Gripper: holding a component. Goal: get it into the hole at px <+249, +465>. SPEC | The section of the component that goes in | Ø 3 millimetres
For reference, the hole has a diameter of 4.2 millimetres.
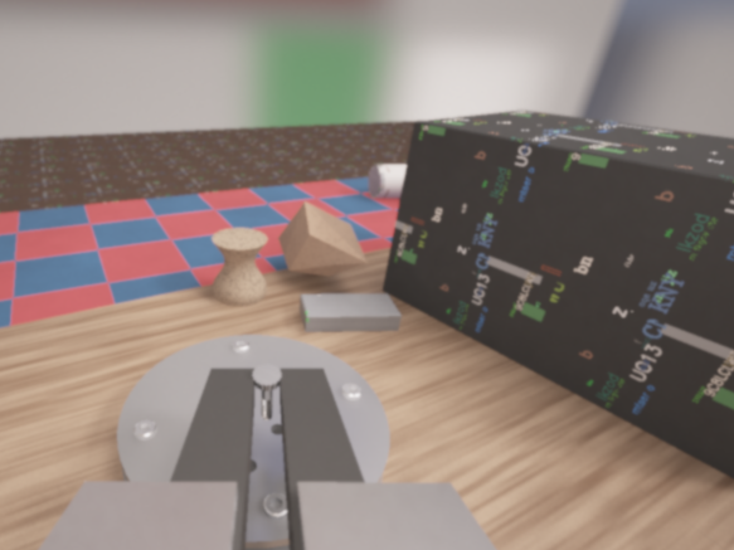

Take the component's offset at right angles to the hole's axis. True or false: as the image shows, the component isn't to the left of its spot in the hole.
True

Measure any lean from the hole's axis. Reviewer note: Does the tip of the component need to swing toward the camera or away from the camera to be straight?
The tip needs to swing 6.0° toward the camera.

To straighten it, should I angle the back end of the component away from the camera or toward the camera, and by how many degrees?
Away from the camera, 6.0 degrees

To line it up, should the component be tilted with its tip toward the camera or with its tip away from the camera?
Tilt it 6.0° with its tip toward the camera.

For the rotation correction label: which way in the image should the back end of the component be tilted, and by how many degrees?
Right, 2.0°

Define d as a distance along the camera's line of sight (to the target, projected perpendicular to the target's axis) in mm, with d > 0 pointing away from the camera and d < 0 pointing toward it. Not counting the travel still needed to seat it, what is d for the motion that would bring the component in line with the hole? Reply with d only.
-6.9

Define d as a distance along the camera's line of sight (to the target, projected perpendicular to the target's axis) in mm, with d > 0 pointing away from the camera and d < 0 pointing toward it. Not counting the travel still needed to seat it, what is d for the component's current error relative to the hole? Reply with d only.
6.9
